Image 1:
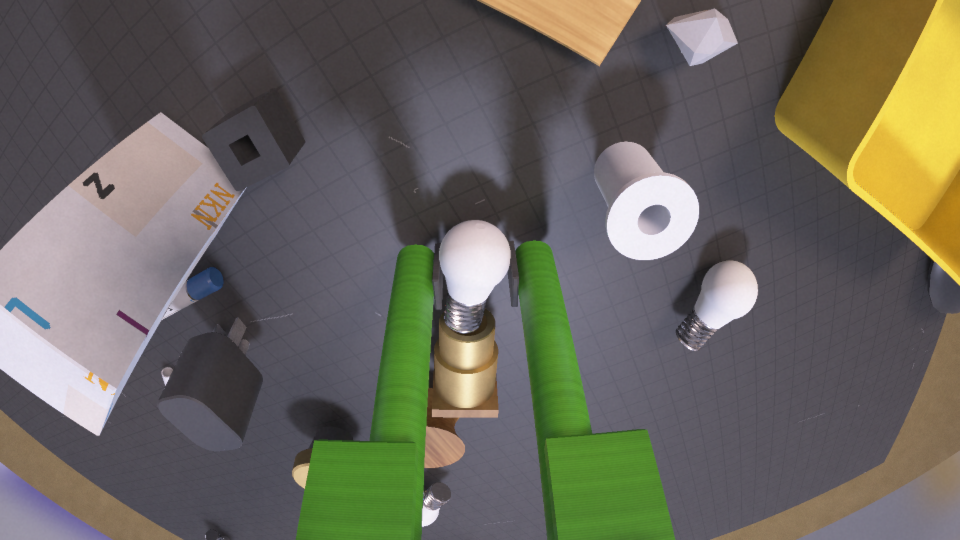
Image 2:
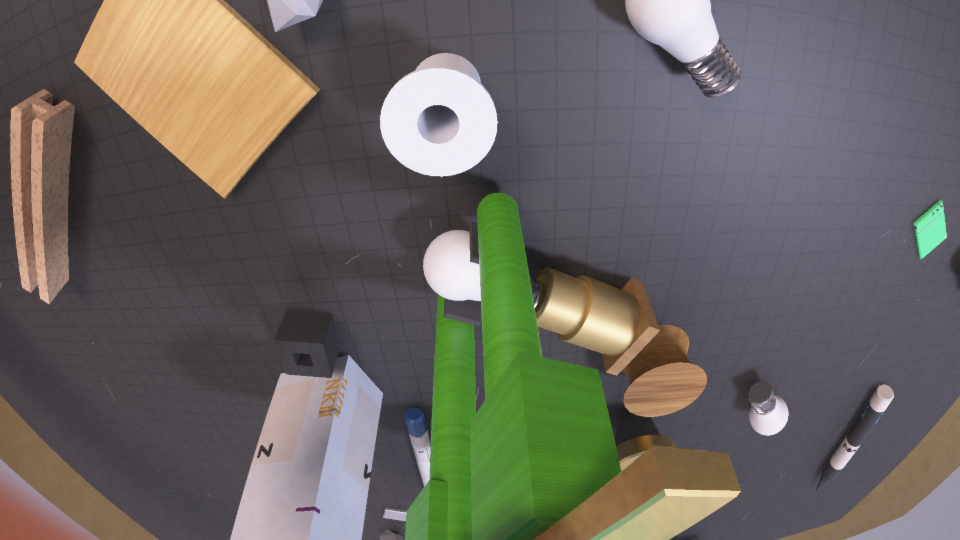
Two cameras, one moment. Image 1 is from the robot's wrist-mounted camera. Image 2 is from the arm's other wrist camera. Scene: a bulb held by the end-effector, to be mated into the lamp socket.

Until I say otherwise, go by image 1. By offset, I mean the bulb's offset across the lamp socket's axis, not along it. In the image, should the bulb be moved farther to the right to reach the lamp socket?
Yes
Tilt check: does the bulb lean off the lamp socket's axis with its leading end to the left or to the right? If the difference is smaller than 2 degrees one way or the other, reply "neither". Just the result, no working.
Left
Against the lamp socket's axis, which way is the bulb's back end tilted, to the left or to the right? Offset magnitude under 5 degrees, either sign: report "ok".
Right
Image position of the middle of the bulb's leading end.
(462, 320)
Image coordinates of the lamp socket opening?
(467, 321)
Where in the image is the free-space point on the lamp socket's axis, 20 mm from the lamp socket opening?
(468, 278)
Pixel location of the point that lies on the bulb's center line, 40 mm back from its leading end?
(480, 227)
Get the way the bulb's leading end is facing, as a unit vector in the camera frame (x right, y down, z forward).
[-0.15, 0.78, 0.61]
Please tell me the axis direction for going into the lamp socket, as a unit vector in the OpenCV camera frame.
[-0.04, 0.79, 0.61]
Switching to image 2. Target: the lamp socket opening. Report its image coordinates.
(537, 294)
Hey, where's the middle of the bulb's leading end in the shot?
(530, 299)
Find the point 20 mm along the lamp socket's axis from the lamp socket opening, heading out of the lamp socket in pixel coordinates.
(485, 276)
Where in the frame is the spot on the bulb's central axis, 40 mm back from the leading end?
(428, 251)
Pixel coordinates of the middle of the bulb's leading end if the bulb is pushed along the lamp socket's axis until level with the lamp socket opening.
(535, 300)
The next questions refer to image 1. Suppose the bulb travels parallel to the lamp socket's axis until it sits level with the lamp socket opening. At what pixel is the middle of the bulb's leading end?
(462, 324)
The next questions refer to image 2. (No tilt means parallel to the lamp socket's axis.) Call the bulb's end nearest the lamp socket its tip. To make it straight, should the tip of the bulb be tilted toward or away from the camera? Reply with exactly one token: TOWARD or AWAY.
TOWARD
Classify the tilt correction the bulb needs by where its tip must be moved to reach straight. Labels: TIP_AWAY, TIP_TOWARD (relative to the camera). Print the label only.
TIP_TOWARD
